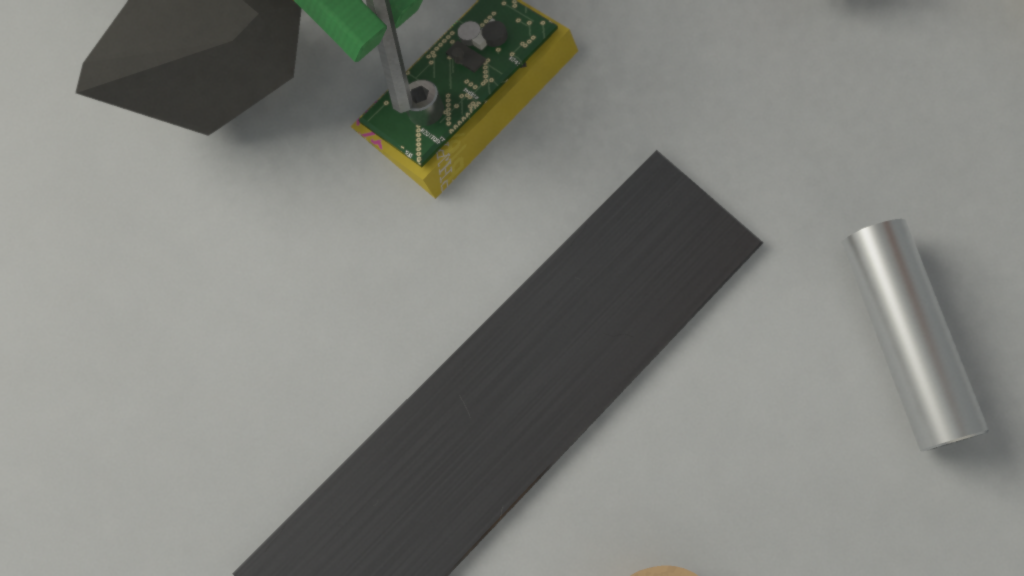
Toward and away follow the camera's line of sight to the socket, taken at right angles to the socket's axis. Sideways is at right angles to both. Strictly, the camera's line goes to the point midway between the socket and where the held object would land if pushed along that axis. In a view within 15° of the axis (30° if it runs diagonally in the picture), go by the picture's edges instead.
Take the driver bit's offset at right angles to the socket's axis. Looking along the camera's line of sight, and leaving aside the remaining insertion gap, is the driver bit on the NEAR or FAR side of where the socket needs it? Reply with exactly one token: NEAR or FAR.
NEAR

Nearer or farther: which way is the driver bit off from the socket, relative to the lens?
Nearer

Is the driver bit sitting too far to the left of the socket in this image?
Yes

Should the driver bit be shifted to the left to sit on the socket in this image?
No

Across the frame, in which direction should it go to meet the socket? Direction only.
right

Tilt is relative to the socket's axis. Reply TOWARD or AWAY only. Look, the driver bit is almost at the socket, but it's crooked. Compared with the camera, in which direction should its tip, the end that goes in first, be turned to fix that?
AWAY

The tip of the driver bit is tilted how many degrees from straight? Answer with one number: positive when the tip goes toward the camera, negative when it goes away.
+4°

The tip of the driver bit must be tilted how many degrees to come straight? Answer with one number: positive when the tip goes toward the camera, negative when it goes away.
-4°

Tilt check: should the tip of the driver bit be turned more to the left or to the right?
right
